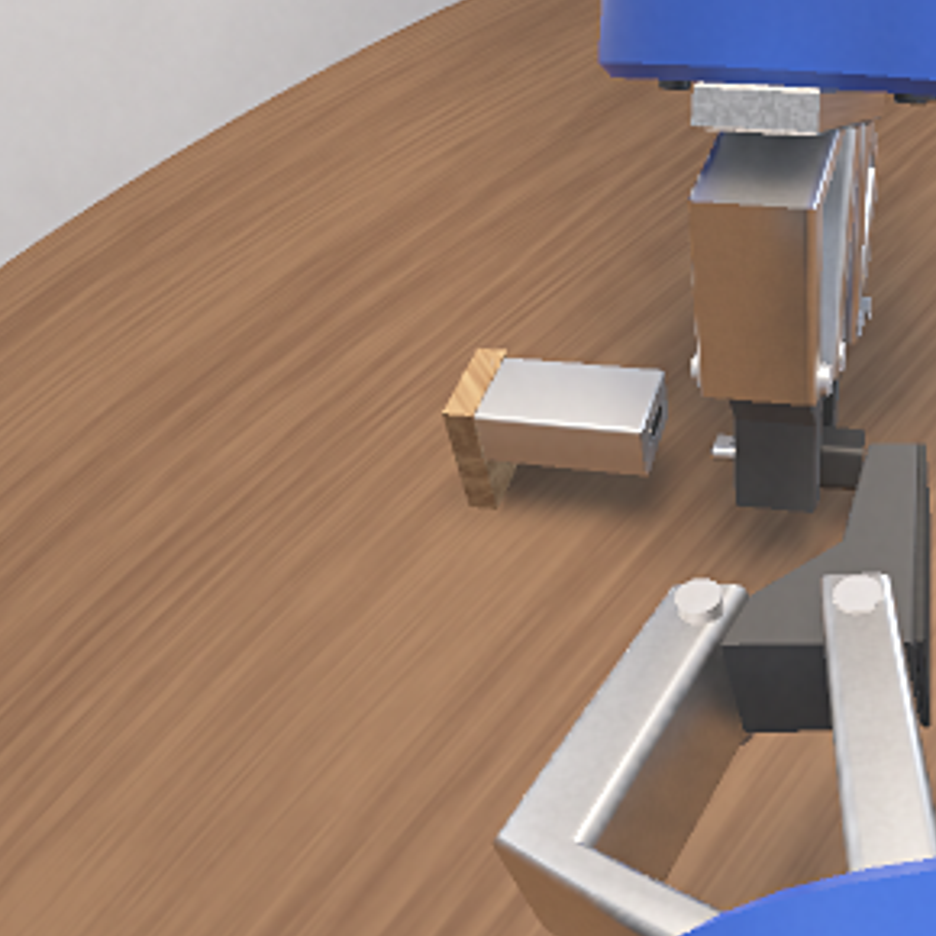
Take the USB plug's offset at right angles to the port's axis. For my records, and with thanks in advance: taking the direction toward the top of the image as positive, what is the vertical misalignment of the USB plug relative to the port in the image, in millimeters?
-3.1 mm
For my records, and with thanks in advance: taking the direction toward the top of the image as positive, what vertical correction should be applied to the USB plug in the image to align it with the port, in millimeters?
+3.1 mm
